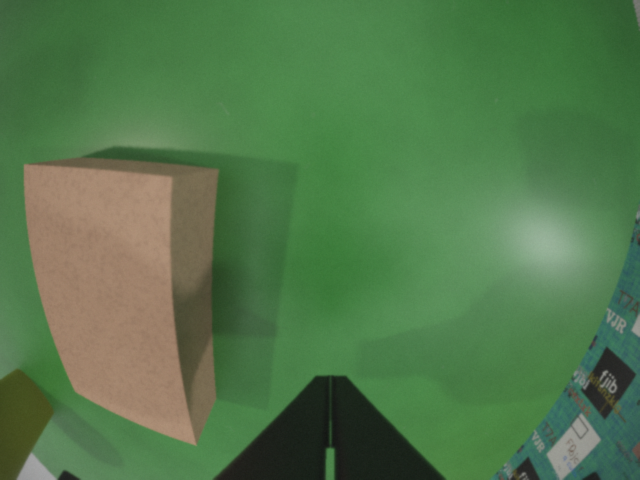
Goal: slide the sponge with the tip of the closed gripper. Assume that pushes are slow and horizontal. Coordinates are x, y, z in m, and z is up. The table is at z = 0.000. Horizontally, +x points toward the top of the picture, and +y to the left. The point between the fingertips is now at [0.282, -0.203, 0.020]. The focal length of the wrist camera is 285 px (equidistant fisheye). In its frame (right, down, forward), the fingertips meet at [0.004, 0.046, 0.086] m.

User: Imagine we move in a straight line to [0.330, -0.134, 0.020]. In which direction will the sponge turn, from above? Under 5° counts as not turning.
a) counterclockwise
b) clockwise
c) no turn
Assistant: a

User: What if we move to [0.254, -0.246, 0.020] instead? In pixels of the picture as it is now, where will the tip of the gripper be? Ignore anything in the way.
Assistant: [433, 421]
